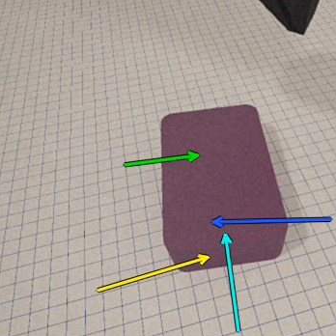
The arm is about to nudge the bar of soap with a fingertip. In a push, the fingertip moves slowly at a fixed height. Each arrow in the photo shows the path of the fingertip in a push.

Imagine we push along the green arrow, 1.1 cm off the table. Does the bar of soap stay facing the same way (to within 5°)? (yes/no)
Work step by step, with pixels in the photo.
The push goes from (125, 164) to (197, 155).
In the photo, it goes mostly right.
The center of mass is at (218, 180).
The push's line passes above the center of mass.
Pushing right, above the center of mass, turns it clockwise.
Answer: no
